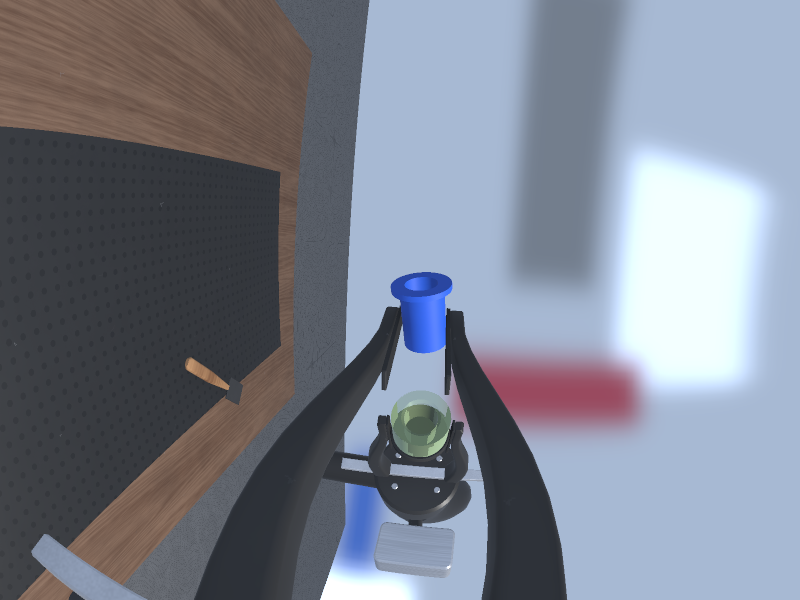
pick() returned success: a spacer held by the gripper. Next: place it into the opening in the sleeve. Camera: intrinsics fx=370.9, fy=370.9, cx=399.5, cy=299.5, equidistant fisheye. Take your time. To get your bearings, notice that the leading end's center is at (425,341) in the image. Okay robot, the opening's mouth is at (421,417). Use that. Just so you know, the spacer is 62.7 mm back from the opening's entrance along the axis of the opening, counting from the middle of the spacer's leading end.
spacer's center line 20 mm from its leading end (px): (422,292)
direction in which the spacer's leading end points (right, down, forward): [0.09, 0.90, 0.43]
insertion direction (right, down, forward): [0.03, 0.63, 0.77]
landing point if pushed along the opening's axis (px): (421,407)

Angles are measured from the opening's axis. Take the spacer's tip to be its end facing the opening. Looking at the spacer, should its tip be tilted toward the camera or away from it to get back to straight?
away

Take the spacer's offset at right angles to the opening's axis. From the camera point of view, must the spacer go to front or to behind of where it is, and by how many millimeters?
To front, 5.7 mm

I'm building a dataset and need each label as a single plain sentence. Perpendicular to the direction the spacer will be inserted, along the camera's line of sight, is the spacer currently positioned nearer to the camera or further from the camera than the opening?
It is positioned further from the camera.

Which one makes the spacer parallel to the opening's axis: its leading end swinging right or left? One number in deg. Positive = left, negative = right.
+6

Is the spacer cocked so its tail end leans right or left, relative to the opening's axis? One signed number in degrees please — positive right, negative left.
-6
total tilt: 25 degrees
